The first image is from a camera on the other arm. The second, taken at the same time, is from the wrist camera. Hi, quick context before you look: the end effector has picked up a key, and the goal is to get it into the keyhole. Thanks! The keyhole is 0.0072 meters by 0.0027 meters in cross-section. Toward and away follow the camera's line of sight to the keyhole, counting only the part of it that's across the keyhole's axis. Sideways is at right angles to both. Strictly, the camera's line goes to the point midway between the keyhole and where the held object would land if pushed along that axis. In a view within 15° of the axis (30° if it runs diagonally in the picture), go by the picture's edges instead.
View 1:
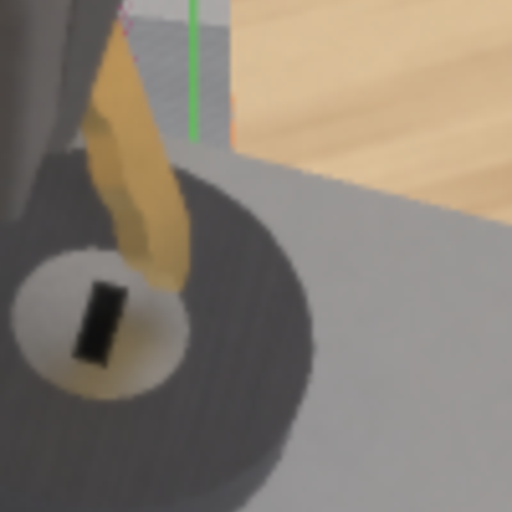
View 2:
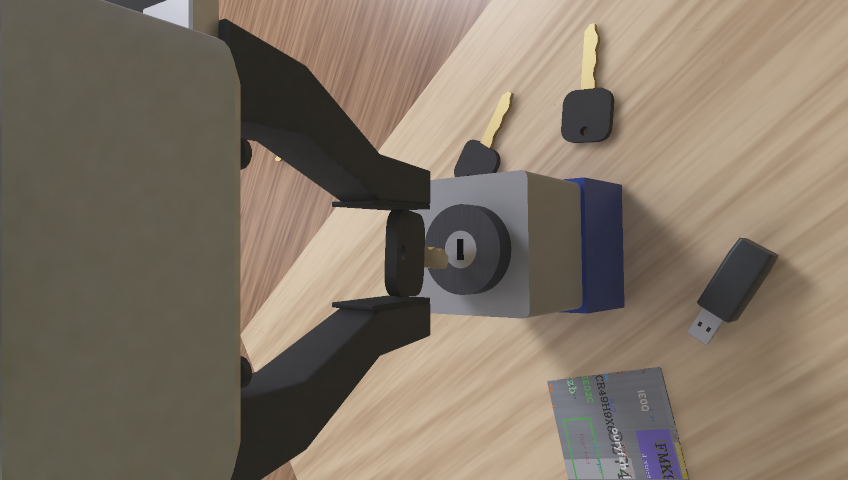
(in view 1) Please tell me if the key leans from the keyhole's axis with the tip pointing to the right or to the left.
right

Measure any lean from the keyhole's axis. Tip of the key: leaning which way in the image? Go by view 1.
Right

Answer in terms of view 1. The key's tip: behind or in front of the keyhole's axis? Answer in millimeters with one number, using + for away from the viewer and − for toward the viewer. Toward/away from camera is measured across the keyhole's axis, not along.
3.1

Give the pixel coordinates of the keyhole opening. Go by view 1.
[100, 323]

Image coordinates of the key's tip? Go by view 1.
[169, 278]

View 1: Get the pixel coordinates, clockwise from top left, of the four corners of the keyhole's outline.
[94, 278], [129, 288], [106, 368], [70, 358]

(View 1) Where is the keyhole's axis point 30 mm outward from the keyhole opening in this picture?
[160, 94]

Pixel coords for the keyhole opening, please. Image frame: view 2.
[460, 249]

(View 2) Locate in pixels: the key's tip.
[445, 259]

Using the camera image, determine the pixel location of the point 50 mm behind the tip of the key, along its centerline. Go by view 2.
[393, 251]

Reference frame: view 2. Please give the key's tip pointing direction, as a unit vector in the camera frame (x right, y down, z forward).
[0.30, 0.07, 0.95]

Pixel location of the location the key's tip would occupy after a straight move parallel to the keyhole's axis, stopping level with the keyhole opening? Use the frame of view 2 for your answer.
[451, 258]

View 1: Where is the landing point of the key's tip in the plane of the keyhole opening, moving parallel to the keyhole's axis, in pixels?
[162, 302]
